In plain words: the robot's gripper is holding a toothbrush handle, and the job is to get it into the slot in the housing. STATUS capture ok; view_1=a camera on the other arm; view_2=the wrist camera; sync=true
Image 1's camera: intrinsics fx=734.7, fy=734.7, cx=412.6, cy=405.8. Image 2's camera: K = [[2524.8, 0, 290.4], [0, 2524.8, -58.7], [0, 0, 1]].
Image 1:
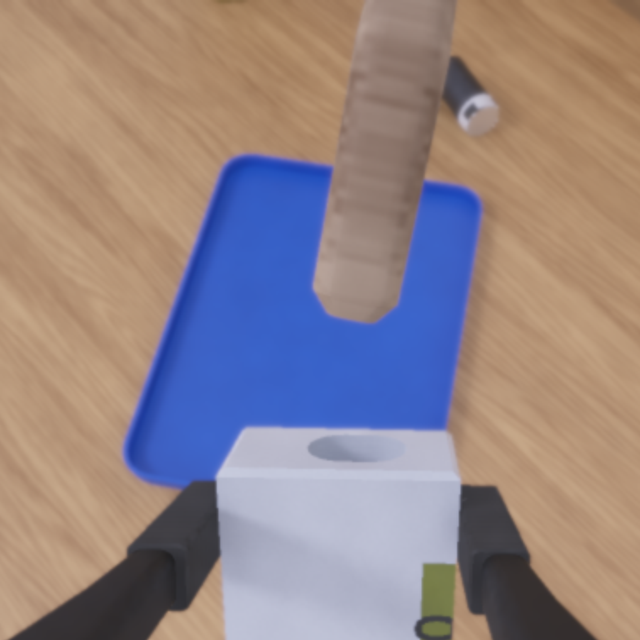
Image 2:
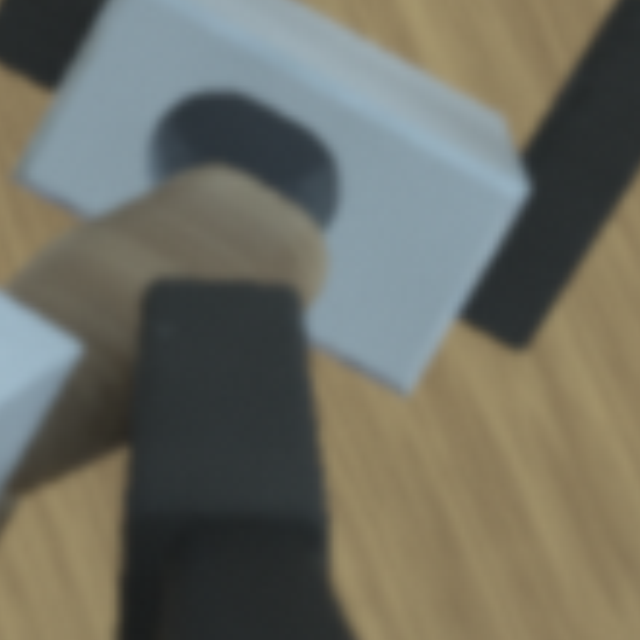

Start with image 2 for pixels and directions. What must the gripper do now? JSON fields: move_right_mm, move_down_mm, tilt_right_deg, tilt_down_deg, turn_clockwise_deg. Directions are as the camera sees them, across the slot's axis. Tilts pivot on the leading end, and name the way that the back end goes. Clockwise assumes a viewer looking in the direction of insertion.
{"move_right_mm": -1.4, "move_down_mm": 0.1, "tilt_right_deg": 9, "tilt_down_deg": 6, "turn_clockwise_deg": -1}
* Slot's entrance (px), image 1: (357, 447)
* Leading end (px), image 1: (351, 316)
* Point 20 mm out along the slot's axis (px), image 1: (357, 350)
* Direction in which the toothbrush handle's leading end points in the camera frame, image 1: [-0.21, 0.92, 0.32]
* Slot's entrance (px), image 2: (243, 175)
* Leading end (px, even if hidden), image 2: (248, 239)
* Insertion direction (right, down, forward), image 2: [0.01, -0.12, 0.99]
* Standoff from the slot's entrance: 27 mm
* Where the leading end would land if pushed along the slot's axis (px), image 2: (257, 175)
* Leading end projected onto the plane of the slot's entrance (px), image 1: (351, 449)
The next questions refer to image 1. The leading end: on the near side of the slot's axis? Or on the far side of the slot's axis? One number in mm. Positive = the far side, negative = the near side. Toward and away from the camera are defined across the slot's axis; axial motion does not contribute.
-1
